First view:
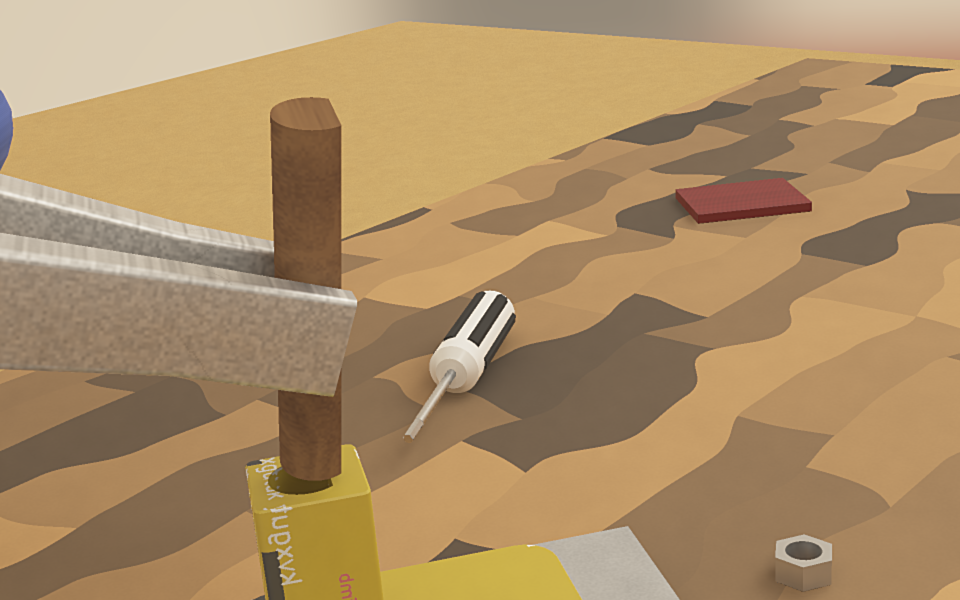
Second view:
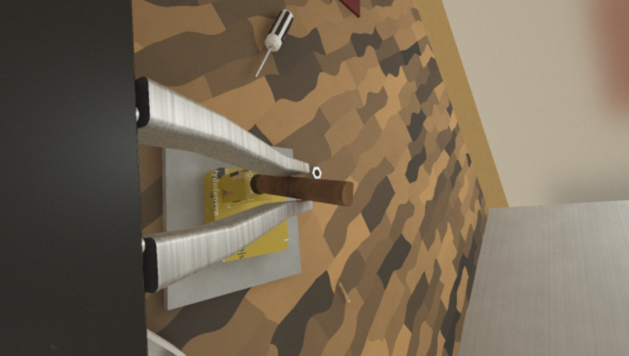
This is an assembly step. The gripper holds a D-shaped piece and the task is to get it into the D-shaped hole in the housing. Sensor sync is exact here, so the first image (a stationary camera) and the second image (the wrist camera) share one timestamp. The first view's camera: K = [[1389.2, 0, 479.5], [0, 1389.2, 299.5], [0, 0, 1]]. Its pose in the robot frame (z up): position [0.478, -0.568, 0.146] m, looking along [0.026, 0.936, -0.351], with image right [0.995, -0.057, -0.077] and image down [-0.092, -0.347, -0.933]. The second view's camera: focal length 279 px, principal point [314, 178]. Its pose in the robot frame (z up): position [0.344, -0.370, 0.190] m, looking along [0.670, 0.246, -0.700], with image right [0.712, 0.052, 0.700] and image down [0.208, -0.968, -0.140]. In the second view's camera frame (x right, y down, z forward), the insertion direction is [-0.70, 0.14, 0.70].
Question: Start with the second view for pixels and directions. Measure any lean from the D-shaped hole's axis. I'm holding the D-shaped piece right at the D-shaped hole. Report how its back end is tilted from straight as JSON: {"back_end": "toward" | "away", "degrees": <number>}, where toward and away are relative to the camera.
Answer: {"back_end": "away", "degrees": 2}
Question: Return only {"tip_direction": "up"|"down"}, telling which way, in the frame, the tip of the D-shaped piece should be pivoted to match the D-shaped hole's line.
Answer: {"tip_direction": "down"}
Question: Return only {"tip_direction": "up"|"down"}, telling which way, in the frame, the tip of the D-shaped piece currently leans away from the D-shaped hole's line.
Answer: {"tip_direction": "up"}
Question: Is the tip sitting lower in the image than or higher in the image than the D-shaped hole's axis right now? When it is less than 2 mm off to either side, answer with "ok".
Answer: ok
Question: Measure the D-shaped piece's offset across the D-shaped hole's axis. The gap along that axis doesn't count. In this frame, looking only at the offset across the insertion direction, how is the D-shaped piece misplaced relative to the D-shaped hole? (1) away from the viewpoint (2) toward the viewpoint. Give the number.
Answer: 1
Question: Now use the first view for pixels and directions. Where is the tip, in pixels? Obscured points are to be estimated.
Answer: [315, 458]
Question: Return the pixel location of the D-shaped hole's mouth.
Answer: [306, 476]
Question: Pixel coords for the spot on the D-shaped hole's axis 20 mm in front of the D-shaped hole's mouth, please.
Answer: [293, 380]
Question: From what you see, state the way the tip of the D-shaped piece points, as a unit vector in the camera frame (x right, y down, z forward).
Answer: [-0.05, 0.86, 0.51]
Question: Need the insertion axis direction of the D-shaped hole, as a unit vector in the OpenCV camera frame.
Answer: [0.08, 0.93, 0.35]
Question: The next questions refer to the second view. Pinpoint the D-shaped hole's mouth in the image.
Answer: [259, 184]
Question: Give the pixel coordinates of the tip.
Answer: [264, 183]
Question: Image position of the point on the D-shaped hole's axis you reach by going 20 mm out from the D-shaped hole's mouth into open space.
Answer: [276, 180]
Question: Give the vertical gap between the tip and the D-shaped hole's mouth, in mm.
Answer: 3 mm
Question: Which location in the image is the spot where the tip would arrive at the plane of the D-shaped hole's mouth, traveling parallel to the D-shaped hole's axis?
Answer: [261, 184]
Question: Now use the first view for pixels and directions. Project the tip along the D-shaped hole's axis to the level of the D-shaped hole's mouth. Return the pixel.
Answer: [317, 474]
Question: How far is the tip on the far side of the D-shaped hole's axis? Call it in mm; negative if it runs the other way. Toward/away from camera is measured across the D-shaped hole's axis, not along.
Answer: 0
